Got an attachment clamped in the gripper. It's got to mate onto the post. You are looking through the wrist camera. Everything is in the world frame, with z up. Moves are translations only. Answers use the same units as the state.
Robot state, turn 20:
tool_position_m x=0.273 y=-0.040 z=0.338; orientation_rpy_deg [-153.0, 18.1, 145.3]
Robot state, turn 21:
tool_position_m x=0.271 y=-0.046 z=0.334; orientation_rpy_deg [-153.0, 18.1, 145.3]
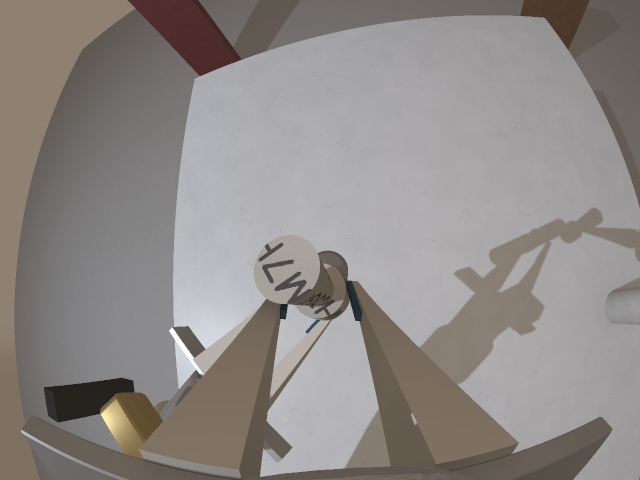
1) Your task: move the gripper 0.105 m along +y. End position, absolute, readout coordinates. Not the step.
x=0.271 y=0.059 z=0.334
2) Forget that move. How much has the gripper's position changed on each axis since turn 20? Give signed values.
x=-0.002 y=-0.006 z=-0.004
